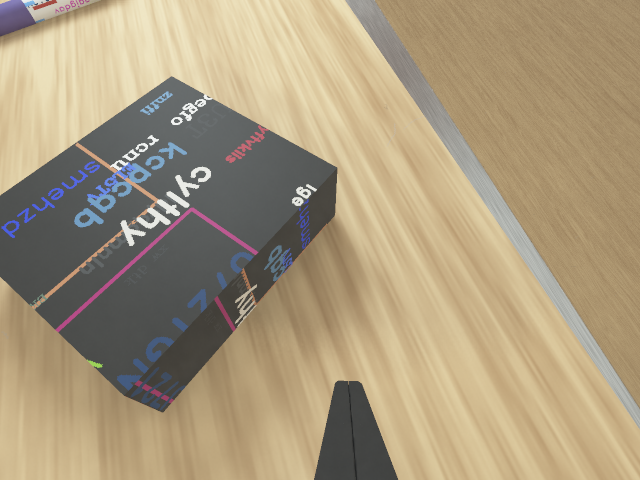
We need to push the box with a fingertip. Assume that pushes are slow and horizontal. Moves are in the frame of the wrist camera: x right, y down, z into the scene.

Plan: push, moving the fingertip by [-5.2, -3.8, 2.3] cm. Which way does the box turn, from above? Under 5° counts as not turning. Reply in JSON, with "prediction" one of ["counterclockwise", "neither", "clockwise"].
{"prediction": "neither"}

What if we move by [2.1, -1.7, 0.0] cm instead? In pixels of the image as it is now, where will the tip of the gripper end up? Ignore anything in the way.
[412, 333]

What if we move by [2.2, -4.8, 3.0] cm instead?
[398, 236]
